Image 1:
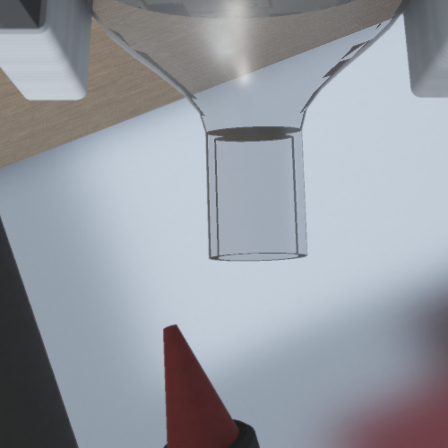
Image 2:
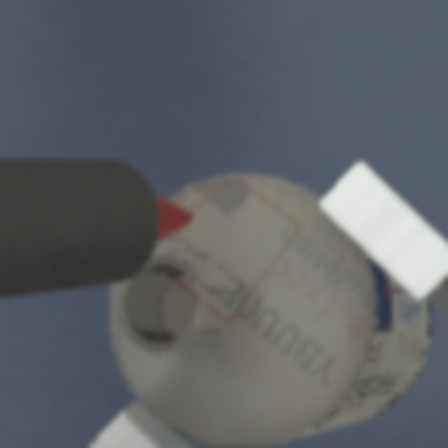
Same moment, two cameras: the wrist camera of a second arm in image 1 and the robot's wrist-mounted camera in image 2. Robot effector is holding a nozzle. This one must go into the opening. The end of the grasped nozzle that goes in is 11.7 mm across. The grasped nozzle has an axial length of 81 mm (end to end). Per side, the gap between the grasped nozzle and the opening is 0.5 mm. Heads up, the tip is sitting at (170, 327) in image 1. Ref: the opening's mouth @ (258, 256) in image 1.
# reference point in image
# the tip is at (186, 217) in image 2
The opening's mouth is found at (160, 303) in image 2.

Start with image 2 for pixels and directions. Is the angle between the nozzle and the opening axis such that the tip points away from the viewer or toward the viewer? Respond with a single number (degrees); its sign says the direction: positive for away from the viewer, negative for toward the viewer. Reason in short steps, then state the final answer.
If it were straight, the nozzle would be seen about 20° from end-on
It's seen about 32° from end-on
Its back end leans 32 - 20 = 12° away from the viewer, so its tip points toward the viewer
Answer: -12

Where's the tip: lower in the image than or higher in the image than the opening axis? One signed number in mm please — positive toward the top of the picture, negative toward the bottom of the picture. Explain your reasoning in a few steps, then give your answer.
Tip at (186, 217), opening at (160, 303)
Gap along the axis ≈ 10.8 mm
Pushed straight in, it lands at (208, 224)
Its miss has a component of 87.3 px toward the top of the picture
Scale that way ≈ 6.38 px/mm
Offset = 87.3 / 6.38 = 13.7 mm
Answer: 13.7

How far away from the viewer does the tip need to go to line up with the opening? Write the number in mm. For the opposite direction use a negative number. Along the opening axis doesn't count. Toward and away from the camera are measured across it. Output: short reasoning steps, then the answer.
Image 2: tip at (186, 217), opening at (160, 303)
Image 1: tip at (170, 327), opening at (258, 256)
Let g be the gap along the axis, d the offset away from image 2's camera, and s the offset downward in image 2
s ≈ -13.7 mm
In image 2 it looks -2.1 mm out along the axis: 0.35 g + 0.93 d + 0.1 s = -2.1
In image 1 it looks 10.6 mm out along the axis: 1.0 g - 0.07 d + 0.04 s = 10.6
Solving: g = 10.8 mm, d = -4.9 mm
Answer: 4.9

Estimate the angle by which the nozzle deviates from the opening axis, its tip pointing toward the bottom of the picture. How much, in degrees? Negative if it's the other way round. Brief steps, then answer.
Tip at (186, 217)
30 mm back along its center line: (61, 225)
If it were straight, that would be at (108, 190)
The difference has a component of 43.5 px toward the bottom of the picture
At about 8.05 px/mm, that's 43.5 / 8.05 = 5.4 mm
Its back end leans asin(5.4 / 30) = 10° that way, so its tip points toward the top of the picture
Answer: -10
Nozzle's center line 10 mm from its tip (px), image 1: (187, 388)
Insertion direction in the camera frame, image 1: [-0.03, -0.99, 0.12]
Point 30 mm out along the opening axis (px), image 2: (85, 294)
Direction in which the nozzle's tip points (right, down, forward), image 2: [0.60, -0.20, 0.78]
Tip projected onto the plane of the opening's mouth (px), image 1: (168, 258)

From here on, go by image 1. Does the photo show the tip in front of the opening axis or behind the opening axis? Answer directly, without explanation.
Behind

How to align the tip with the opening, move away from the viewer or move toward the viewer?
Toward
